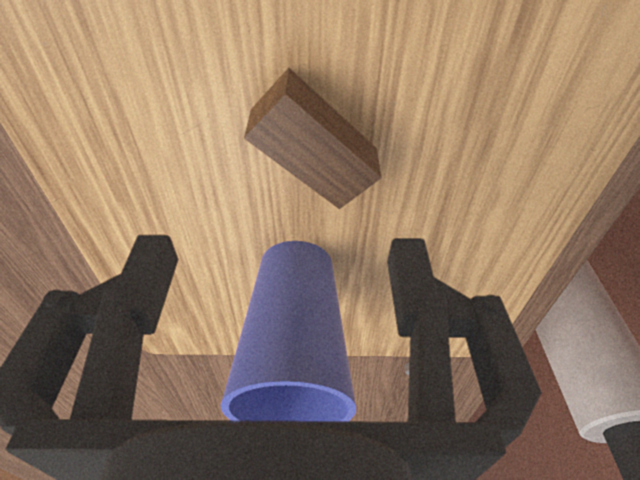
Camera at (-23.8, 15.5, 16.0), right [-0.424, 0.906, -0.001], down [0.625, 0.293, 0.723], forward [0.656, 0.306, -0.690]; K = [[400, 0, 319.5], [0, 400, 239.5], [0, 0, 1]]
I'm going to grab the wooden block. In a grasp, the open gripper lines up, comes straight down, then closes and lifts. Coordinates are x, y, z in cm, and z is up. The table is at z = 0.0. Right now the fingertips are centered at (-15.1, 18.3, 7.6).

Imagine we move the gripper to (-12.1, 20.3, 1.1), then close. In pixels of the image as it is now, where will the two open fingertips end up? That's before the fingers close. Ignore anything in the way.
(239, 197) and (375, 199)

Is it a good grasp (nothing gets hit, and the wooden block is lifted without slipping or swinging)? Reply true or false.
false
